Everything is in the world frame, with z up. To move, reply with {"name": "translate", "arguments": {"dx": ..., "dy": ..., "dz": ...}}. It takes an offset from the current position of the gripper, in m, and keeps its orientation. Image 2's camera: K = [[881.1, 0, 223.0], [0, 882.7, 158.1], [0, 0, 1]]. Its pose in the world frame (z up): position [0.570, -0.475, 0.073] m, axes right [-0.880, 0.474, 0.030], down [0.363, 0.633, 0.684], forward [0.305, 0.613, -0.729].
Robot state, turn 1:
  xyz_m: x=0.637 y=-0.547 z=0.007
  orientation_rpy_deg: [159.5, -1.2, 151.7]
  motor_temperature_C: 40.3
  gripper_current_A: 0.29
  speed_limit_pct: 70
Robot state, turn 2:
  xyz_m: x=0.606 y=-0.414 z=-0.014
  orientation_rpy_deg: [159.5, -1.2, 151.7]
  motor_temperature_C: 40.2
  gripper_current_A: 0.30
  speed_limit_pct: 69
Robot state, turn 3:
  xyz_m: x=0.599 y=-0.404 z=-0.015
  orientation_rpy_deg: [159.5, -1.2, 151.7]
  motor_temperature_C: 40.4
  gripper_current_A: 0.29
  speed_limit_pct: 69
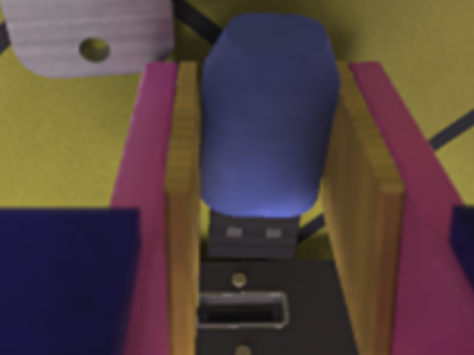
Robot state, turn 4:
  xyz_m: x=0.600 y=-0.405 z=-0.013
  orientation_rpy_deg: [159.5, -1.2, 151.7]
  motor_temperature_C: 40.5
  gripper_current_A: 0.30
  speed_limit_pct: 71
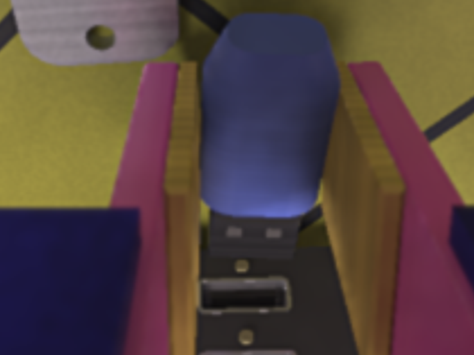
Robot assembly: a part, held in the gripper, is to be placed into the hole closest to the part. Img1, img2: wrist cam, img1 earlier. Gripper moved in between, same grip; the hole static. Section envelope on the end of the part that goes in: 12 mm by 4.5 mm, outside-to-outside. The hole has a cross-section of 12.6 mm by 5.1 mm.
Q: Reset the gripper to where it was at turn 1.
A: {"name": "translate", "arguments": {"dx": 0.037, "dy": -0.142, "dz": 0.020}}
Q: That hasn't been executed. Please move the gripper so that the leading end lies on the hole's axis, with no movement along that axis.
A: {"name": "translate", "arguments": {"dx": 0.001, "dy": 0.000, "dz": 0.001}}
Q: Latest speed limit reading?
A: 71%
